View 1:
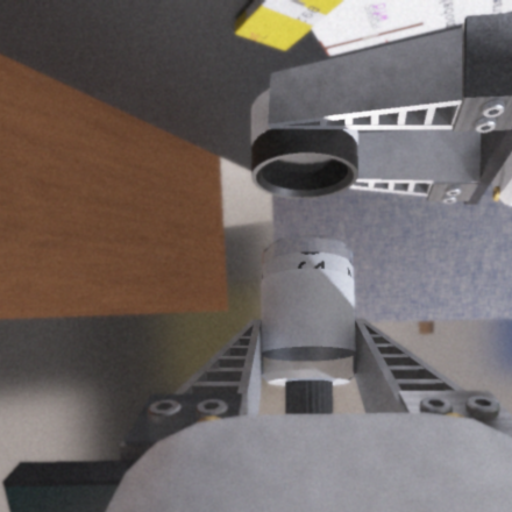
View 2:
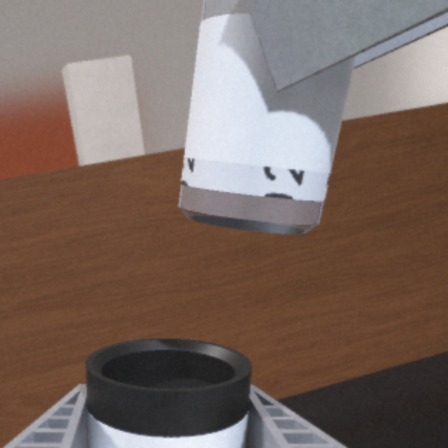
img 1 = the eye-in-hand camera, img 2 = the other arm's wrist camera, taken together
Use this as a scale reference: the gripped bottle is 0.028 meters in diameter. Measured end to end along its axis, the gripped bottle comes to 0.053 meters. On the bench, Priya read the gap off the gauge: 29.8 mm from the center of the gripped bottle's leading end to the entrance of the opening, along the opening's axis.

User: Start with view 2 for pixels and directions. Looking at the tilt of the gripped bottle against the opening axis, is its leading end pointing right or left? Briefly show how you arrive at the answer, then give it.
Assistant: Leading end at [246, 224]
20 mm back along its center line: [264, 113]
If it were straight, that would be at [253, 113]
The difference has a component of 10.9 px right
At about 5.4 px/mm, that's 10.9 / 5.4 = 2.0 mm
Its back end leans asin(2.0 / 20) = 6° that way, so its leading end points left
Answer: left

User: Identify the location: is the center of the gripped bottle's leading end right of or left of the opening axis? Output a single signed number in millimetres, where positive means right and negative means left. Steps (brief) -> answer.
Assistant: Leading end at [246, 224], opening at [168, 361]
Gap along the axis ≈ 29.8 mm
Pushed straight in, it lands at [236, 364]
Its miss has a component of 68.1 px right
Scale that way ≈ 4.5 px/mm
Offset = 68.1 / 4.5 = 15.1 mm
Answer: 15.1
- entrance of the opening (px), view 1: [304, 178]
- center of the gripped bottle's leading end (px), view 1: [306, 249]
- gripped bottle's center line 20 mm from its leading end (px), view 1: [307, 312]
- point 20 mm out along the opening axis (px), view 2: [170, 271]
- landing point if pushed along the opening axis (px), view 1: [305, 158]

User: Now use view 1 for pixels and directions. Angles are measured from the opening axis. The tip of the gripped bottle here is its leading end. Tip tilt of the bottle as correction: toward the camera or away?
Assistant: As correction, the tip should be tilted 6° toward the camera.

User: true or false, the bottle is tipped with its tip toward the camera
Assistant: false
